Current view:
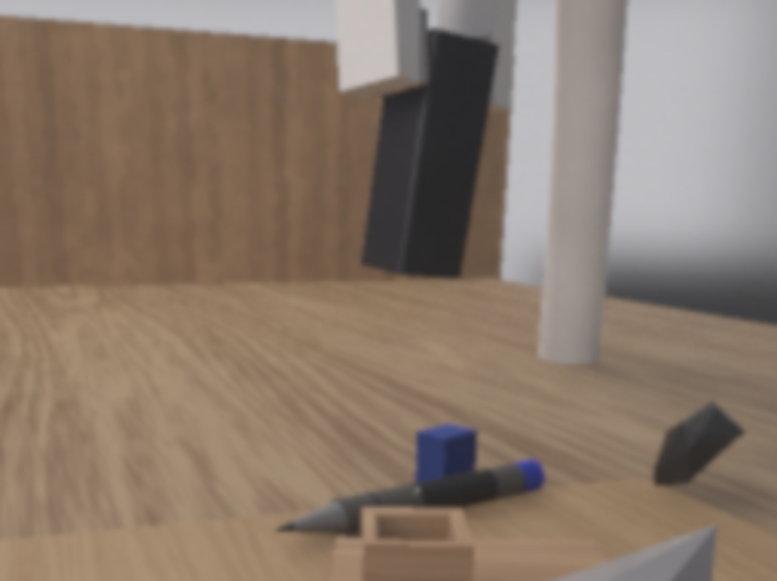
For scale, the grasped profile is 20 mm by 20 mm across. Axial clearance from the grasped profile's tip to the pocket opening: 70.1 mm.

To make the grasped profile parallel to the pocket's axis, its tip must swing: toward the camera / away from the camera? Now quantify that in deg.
0.0°
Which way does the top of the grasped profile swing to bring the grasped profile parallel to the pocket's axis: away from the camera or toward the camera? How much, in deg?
0.0°
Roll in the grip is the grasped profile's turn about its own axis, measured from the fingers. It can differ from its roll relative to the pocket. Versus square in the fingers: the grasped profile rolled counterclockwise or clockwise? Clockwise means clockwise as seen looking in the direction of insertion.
clockwise
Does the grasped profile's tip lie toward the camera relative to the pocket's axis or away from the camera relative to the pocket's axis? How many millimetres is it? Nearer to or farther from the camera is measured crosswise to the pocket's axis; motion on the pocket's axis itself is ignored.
Can't tell exactly from this view: somewhere between 4.0 mm toward and 7.0 mm away. I'd look again from closer, or from another side.
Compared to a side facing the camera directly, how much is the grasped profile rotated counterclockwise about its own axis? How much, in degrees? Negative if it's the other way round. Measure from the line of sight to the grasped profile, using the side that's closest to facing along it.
+35.4
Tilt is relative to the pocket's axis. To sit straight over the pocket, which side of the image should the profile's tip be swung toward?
Right
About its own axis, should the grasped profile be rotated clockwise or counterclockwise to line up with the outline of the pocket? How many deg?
31.4° clockwise
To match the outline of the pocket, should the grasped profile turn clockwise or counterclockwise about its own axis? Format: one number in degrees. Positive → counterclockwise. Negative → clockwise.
-31.4
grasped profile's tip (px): (410, 272)
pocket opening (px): (415, 525)
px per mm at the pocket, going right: 3.5
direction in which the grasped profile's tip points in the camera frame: [-0.13, 0.95, 0.30]
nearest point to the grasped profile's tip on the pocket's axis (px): (424, 273)
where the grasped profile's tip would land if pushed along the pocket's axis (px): (402, 522)
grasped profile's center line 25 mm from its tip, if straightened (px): (413, 172)
